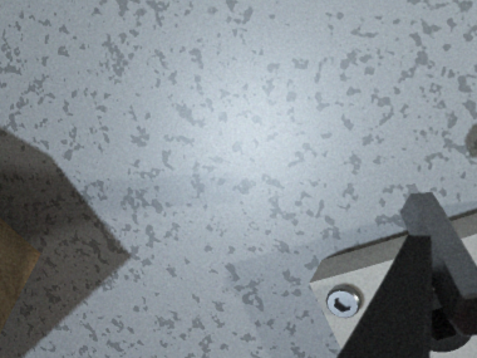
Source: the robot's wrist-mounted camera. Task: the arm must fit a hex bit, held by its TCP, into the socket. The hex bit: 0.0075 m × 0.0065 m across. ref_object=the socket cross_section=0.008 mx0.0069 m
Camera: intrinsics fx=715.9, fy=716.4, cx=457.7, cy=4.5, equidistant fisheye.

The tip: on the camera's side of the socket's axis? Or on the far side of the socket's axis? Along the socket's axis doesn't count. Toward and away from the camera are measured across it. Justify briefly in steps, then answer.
Tip at x=420, y=209, socket at x=440, y=324
Gap along the axis ≈ 8.5 mm
Pushed straight in, it lands at x=425, y=192
Its miss has a component of 126.3 px towards the camera
Scale that way ≈ 4.67 px/mm
Offset = 126.3 / 4.67 = 27.0 mm
Answer: Camera's side
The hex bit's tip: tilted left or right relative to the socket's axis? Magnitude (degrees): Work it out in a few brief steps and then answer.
Tip at x=420, y=209
30 mm back along its center line: x=464, y=292
If it were straight, that would be at x=398, y=288
The difference has a component of 65.1 px right
At about 7.49 px/mm, that's 65.1 / 7.49 = 8.7 mm
Its back end leans asin(8.7 / 30) = 17° that way, so its tip points left
Answer: Left, 17 degrees
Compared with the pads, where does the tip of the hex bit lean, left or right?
Left
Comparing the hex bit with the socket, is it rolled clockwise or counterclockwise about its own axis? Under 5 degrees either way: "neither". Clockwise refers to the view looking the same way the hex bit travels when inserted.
Clockwise
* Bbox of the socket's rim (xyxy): [421, 307, 458, 339]
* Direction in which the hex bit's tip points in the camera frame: [-0.24, -0.12, 0.96]
